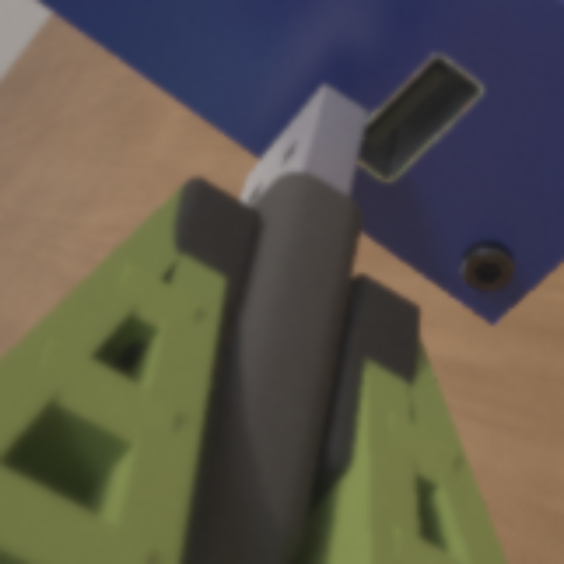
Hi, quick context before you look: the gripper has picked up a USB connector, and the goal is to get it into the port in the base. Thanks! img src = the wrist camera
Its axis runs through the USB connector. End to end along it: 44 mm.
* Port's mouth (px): [412, 119]
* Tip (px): [307, 143]
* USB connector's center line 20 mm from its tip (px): [256, 326]
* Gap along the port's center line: 3.4 mm
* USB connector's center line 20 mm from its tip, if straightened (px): [267, 318]

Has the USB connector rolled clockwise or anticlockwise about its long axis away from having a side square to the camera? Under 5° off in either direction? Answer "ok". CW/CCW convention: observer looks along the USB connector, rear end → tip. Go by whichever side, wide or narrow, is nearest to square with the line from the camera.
Clockwise

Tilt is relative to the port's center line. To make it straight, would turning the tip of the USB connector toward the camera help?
No

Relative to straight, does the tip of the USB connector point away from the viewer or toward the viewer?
toward

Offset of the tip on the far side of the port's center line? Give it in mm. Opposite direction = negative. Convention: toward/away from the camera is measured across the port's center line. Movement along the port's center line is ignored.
1.5

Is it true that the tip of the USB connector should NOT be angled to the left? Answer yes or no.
no

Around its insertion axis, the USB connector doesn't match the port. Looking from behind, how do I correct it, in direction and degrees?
Clockwise by 5°
